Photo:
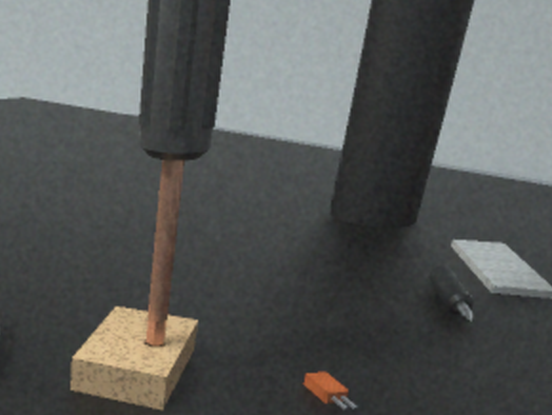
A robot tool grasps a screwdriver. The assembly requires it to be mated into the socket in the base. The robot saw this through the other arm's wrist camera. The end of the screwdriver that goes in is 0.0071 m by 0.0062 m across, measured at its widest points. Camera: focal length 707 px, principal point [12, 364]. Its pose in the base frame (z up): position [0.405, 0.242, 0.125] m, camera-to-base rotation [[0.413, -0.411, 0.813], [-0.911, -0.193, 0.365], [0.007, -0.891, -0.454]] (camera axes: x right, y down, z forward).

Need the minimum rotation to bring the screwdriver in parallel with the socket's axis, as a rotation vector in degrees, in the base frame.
[0, 2, 0]
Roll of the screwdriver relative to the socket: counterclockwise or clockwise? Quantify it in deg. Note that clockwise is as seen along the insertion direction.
Hard to tell from this view: probably between 16.0 degrees clockwise and 30.0 degrees counterclockwise. I'd look again from closer, or from another side.
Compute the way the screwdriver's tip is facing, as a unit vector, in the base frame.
[0.03, 0.00, -1.00]
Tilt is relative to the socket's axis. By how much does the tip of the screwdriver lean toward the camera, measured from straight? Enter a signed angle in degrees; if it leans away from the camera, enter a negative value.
-1.6°
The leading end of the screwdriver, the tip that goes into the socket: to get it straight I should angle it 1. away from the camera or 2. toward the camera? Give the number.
2
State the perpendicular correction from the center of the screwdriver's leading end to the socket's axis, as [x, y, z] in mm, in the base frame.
[0.0, 0.0, 0.0]
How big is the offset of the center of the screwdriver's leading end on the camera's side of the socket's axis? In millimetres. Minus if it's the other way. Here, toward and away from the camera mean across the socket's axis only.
0.0
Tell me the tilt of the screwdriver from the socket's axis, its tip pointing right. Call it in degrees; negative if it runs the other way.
0.4
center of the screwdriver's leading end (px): [155, 342]
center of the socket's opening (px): [155, 343]
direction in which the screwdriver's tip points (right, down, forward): [0.01, 0.88, 0.48]
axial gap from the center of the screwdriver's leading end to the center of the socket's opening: 0.2 mm
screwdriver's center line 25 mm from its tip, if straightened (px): [162, 278]
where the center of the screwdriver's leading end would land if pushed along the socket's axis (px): [155, 343]
